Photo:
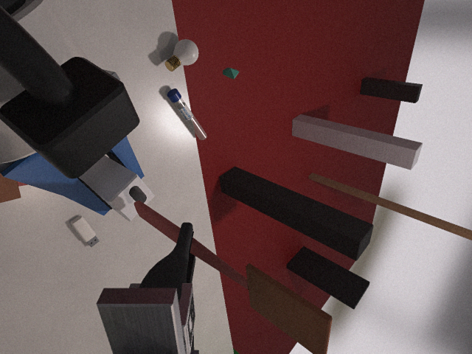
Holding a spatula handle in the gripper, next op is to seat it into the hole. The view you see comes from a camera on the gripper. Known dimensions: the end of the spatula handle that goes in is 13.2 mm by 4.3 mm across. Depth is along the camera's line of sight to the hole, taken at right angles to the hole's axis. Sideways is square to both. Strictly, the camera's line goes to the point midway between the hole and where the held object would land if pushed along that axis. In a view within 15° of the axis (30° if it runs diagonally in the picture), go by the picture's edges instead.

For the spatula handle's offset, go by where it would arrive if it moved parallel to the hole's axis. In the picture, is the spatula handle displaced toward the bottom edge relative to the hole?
Yes
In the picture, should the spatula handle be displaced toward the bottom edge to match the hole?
No
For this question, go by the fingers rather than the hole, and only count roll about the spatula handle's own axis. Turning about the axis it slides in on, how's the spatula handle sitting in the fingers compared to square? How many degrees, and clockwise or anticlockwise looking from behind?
8 degrees anticlockwise
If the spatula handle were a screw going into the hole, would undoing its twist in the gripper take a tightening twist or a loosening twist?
It would take a tightening twist of 8 degrees.
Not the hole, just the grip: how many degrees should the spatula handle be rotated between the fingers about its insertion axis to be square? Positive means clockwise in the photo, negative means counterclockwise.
8°
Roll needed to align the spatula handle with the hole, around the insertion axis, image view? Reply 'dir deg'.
ccw 18
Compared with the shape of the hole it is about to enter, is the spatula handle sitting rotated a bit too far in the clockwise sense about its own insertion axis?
Yes
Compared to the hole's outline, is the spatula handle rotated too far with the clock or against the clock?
with
